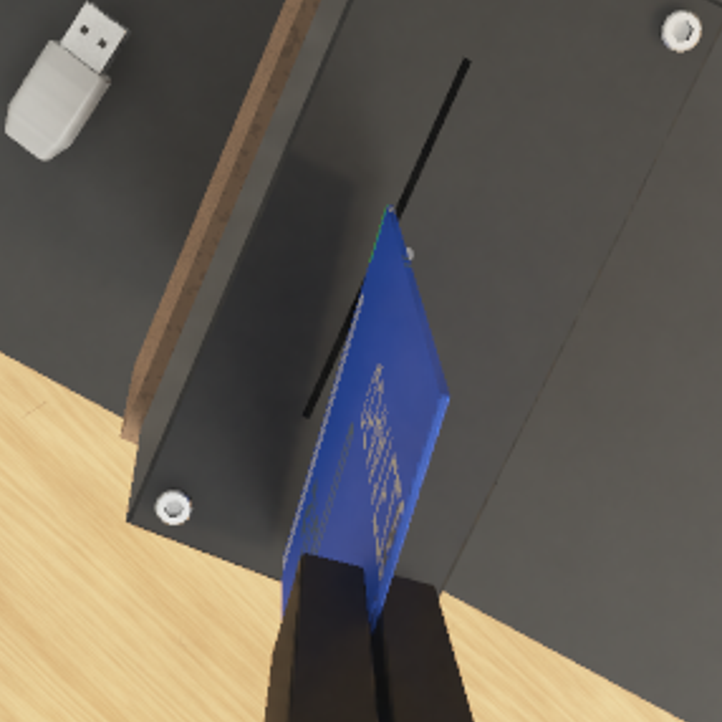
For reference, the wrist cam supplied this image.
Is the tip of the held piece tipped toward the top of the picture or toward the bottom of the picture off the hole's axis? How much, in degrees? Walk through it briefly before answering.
Tip at (335, 389)
50 mm back along its center line: (345, 522)
If it were straight, that would be at (366, 510)
The difference has a component of 11.5 px toward the bottom of the picture
At about 8.44 px/mm, that's 11.5 / 8.44 = 1.4 mm
Its back end leans asin(1.4 / 50) = 2° that way, so its tip points toward the top of the picture
So: 2° up

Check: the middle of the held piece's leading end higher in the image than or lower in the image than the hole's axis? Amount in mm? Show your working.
Tip at (335, 389), hole at (383, 244)
Gap along the axis ≈ 3.2 mm
Pushed straight in, it lands at (334, 383)
Its miss has a component of 138.0 px toward the bottom of the picture
Scale that way ≈ 6.96 px/mm
Offset = 138.0 / 6.96 = 19.8 mm
So: 19.8 mm lower

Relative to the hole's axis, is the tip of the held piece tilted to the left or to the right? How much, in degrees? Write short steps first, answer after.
Tip at (335, 389)
50 mm back along its center line: (345, 522)
If it were straight, that would be at (366, 510)
The difference has a component of 20.5 px to the left
At about 8.97 px/mm, that's 20.5 / 8.97 = 2.3 mm
Its back end leans asin(2.3 / 50) = 3° that way, so its tip points to the right
So: 3° right

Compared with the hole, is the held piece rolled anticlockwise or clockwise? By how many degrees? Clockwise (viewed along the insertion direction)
8° anticlockwise

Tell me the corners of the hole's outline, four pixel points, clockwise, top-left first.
(460, 65), (468, 68), (312, 412), (304, 409)
